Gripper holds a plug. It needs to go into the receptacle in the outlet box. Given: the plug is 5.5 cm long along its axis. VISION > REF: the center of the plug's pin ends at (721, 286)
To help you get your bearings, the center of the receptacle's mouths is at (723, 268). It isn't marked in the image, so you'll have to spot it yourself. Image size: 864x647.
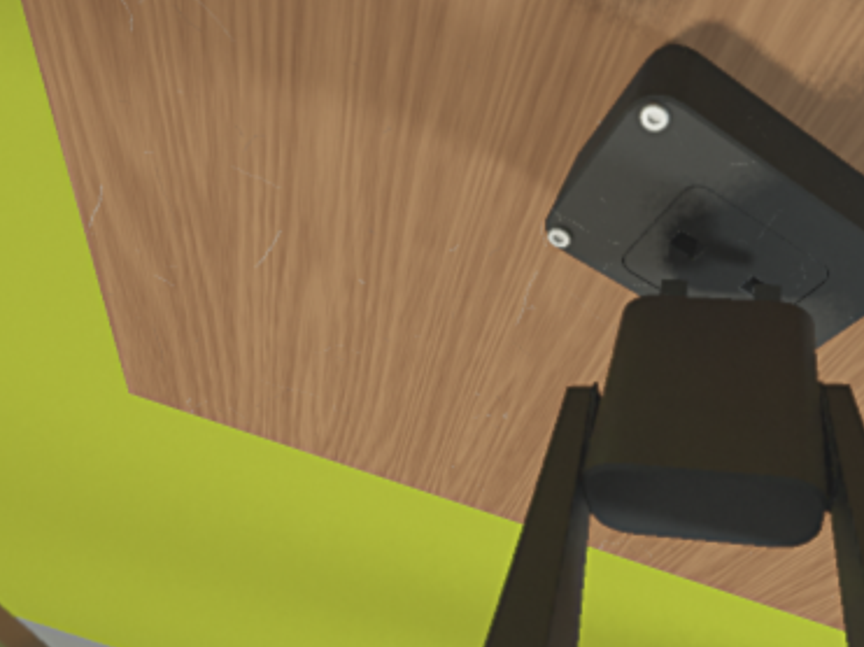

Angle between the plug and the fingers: 6°
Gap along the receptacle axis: 6.5 mm
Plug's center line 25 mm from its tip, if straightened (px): (711, 369)
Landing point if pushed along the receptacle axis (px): (723, 268)
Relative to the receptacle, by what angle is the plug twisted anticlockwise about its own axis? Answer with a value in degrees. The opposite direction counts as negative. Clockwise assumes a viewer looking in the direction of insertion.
37
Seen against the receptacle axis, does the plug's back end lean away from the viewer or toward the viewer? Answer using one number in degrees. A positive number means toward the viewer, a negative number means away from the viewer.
-1
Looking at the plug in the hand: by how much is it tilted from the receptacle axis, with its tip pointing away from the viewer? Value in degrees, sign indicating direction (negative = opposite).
-1
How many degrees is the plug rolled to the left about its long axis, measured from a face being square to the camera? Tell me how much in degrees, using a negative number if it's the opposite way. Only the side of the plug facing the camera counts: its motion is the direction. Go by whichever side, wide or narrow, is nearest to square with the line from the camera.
3
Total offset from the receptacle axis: 0.1 mm
